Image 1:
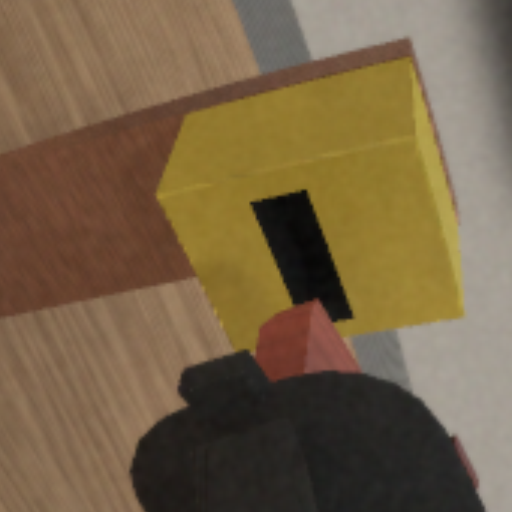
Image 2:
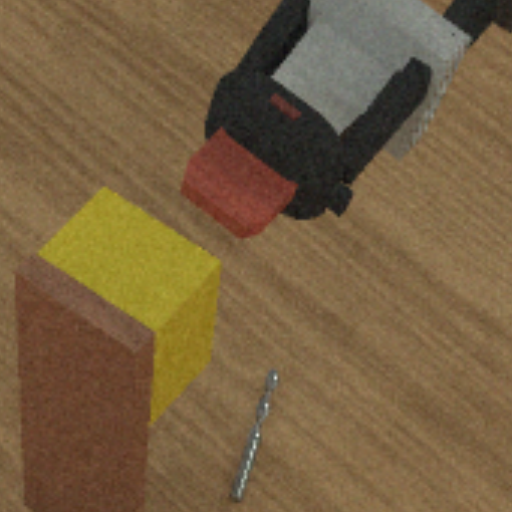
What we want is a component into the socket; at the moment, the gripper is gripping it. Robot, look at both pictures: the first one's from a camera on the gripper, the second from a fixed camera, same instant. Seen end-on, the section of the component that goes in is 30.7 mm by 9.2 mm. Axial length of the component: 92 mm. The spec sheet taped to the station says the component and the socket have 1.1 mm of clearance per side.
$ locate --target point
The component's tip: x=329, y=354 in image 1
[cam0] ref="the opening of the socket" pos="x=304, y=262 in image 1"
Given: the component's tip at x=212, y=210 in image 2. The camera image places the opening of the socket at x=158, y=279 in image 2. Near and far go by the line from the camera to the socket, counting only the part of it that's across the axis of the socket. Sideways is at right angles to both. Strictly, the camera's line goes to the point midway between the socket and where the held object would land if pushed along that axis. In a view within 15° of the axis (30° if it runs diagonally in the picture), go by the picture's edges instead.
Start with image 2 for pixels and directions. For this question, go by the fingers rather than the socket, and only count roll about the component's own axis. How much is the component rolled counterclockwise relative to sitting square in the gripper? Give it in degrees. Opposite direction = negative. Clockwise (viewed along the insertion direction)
+9
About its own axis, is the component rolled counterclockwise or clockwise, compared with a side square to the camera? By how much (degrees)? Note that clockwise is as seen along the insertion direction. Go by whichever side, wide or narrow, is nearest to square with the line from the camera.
Clockwise, 14°
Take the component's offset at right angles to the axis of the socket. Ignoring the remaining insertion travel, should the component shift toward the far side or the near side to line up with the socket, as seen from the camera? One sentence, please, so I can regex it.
It should shift toward the far side.
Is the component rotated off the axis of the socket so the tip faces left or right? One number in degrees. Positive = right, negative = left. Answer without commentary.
0
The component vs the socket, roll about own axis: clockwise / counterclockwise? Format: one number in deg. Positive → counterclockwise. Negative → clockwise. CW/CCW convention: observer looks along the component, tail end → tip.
+9
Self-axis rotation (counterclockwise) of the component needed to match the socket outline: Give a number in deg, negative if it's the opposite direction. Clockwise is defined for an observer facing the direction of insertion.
-9
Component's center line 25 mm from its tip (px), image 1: x=317, y=469
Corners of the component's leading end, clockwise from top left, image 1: x=278, y=311, x=317, y=299, x=376, y=394, x=339, y=404
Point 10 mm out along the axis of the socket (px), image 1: x=300, y=295
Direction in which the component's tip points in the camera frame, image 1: [0.23, -0.70, 0.67]
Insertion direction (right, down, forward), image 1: [0.24, -0.70, 0.67]
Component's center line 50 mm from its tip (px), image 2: x=305, y=112
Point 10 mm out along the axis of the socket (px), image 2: x=177, y=259
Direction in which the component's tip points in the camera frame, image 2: [-0.61, 0.70, -0.36]
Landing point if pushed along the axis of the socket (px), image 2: x=158, y=265
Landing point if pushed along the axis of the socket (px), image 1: x=338, y=256
